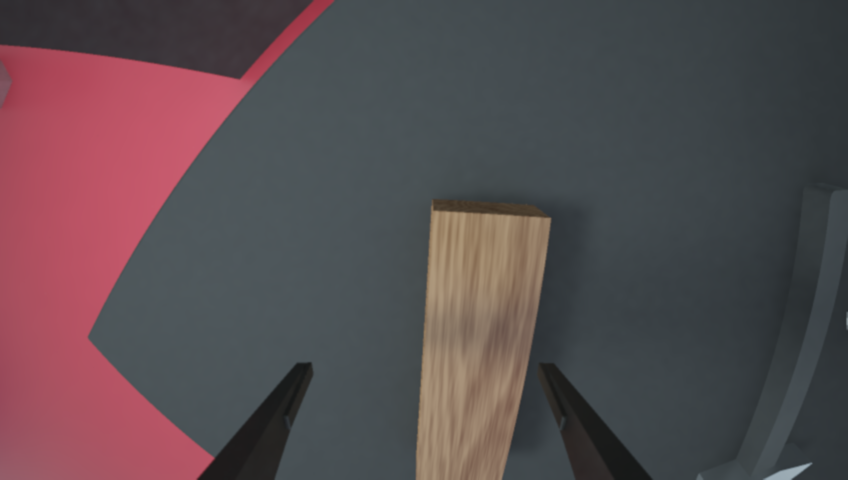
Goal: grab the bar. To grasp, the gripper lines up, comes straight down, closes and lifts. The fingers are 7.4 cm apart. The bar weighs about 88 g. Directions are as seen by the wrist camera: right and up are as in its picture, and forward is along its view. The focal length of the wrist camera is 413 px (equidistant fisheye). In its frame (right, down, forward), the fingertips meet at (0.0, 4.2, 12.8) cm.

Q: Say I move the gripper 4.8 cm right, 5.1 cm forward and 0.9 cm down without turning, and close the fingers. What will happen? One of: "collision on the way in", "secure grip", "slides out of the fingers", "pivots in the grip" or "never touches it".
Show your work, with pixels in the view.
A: Open fingertips: (449, 353) and (603, 346)
Their height above the table: 0.8 cm
Way in: a finger hits the bar at (451, 378).
Answer: collision on the way in

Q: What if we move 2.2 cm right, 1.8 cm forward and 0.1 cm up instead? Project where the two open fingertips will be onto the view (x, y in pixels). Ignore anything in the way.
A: (382, 352) and (579, 347)

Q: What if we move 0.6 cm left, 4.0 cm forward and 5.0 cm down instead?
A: (330, 443) and (494, 445)
